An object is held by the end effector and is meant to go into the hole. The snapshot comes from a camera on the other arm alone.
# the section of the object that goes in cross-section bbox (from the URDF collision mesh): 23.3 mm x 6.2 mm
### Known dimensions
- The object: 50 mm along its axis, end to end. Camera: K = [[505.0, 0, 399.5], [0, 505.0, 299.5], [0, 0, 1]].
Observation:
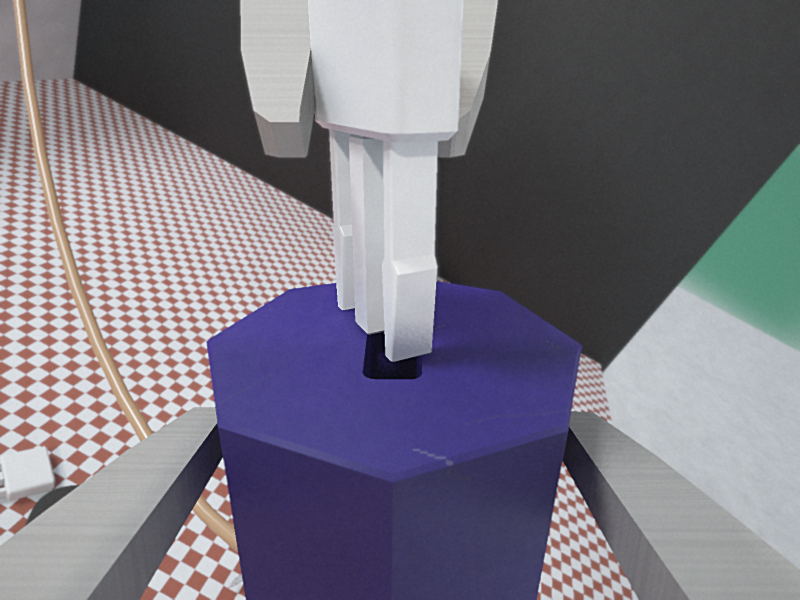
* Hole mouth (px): (393, 333)
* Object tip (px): (380, 326)
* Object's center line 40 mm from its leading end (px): (375, 27)
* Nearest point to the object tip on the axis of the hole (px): (393, 331)
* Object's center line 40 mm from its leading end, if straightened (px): (380, 27)
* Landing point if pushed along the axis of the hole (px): (380, 328)
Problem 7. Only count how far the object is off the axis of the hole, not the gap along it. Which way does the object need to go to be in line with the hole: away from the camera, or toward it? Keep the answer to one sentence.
It needs to go toward the camera.
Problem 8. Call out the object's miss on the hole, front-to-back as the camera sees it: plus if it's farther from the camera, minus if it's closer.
+1.6 mm
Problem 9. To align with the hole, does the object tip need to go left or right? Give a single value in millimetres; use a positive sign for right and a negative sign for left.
1.9
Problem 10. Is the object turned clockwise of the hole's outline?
No.
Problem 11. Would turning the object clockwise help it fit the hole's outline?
Yes.
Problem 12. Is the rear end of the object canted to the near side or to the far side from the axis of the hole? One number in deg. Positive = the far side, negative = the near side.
1
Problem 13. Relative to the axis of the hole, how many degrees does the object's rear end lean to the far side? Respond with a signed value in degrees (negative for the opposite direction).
1
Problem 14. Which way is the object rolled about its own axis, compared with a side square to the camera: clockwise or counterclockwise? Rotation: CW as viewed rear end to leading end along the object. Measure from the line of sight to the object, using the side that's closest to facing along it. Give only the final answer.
Counterclockwise
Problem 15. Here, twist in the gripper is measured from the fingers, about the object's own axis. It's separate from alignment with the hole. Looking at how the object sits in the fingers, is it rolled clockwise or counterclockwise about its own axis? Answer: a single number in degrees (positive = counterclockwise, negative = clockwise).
26
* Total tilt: 1°
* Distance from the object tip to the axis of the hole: 2.5 mm
